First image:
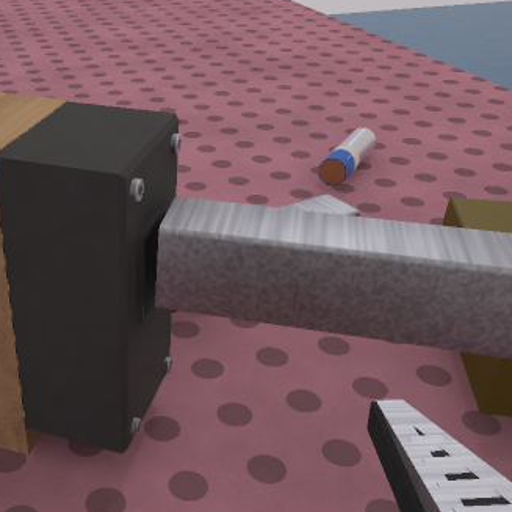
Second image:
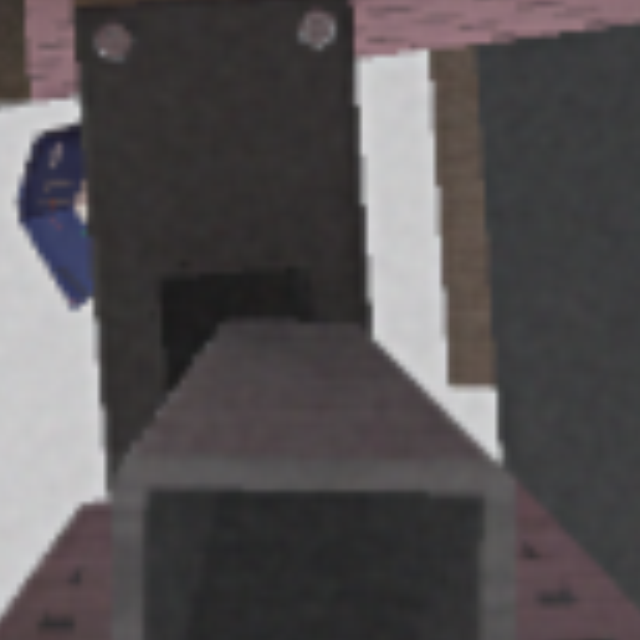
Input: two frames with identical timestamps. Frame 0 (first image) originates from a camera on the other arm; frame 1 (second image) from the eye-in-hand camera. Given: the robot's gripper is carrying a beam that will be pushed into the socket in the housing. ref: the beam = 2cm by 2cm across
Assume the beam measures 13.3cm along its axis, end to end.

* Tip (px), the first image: (165, 251)
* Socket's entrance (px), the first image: (158, 260)
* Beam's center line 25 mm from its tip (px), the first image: (276, 265)
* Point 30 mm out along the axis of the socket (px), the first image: (282, 282)
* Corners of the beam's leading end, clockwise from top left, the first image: (176, 194), (171, 271), (154, 309), (159, 227)
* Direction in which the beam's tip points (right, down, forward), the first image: [-0.97, -0.15, 0.21]
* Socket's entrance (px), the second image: (239, 348)
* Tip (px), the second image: (290, 394)
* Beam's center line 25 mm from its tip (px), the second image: (292, 415)
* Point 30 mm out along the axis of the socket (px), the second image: (260, 367)
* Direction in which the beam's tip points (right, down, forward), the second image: [0.07, -0.04, 1.00]
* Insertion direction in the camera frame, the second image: [-0.04, -0.05, 1.00]
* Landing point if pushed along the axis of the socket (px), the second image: (287, 391)
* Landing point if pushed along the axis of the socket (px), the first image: (150, 248)

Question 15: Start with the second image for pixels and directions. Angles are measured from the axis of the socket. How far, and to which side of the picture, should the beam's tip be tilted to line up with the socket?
6° to the left

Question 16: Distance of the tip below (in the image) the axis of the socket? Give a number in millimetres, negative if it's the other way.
6.0

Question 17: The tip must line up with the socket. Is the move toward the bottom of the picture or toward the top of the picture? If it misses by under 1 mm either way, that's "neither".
Up

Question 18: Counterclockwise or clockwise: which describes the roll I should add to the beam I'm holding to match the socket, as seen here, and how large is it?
Counterclockwise, 4°.

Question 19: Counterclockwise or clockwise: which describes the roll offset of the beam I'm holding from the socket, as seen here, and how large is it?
Clockwise, 4°.

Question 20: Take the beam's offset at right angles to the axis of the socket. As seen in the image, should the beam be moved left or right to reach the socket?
Left

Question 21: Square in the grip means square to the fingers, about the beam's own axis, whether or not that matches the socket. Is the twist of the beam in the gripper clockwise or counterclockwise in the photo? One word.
clockwise

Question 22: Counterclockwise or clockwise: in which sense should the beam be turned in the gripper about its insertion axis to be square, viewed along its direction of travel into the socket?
Counterclockwise

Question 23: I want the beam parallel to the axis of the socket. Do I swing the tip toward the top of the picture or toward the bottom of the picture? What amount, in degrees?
0°

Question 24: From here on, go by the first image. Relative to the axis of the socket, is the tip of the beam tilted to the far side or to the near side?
Near side
